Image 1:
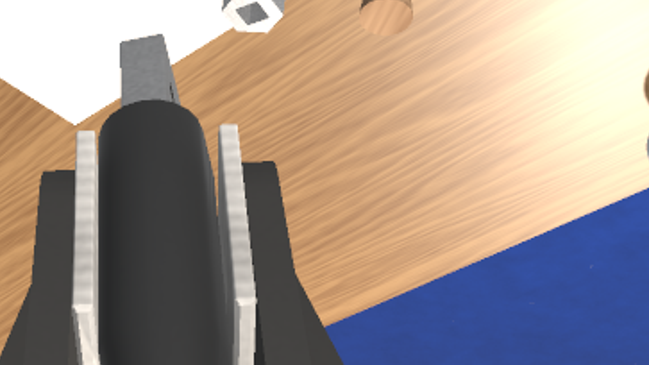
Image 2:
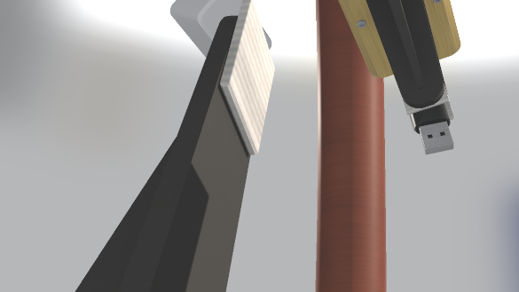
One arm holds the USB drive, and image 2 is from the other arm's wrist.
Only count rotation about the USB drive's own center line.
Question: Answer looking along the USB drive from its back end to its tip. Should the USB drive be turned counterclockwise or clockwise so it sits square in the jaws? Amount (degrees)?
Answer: 10° clockwise
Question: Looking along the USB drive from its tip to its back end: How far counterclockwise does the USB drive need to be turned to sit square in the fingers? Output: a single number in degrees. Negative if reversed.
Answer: 10
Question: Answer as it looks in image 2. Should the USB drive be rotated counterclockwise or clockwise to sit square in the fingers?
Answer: counterclockwise
